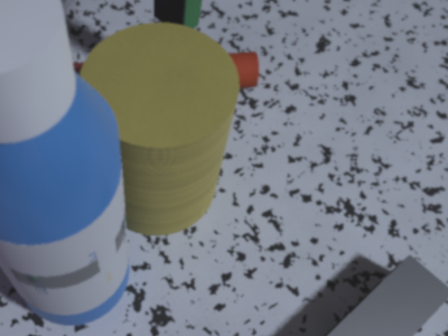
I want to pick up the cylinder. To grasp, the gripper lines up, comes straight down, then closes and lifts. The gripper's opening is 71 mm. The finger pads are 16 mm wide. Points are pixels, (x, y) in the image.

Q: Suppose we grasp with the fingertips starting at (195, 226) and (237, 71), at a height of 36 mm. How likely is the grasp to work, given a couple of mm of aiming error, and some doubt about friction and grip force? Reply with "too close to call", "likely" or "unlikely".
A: too close to call
